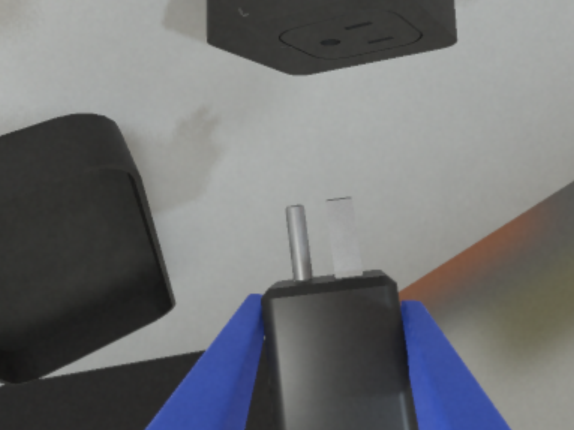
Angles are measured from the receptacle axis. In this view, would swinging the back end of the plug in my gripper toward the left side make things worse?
No

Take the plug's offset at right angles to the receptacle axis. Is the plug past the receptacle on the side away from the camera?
Yes

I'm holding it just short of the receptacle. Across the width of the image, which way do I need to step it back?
To the right.

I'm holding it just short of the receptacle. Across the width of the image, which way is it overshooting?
To the left.

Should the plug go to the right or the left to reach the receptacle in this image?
The right

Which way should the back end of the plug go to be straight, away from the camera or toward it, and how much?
Away from the camera, 2 degrees.

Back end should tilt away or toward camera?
away
